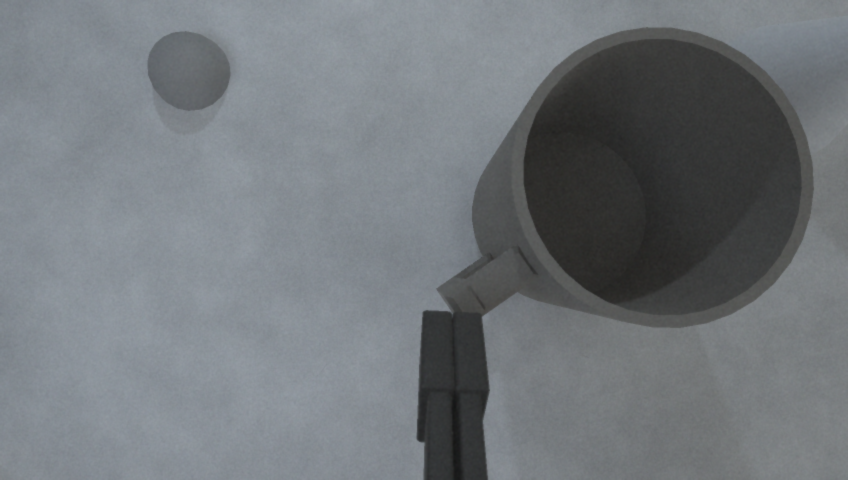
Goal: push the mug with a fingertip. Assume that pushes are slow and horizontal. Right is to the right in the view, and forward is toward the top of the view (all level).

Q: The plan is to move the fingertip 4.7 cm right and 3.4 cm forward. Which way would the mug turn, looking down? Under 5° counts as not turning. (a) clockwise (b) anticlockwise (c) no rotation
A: c

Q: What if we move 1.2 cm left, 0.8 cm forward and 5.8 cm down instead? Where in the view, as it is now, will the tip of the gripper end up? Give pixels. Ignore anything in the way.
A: [410, 300]

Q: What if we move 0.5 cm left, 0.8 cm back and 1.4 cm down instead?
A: [431, 359]

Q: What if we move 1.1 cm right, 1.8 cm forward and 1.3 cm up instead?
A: [495, 280]

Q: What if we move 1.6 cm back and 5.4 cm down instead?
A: [439, 361]

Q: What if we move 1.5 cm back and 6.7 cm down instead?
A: [438, 351]

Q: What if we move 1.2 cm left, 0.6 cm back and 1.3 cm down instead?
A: [409, 355]

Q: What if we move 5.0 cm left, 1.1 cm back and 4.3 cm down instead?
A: [308, 354]

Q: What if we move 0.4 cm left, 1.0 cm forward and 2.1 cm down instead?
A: [431, 300]
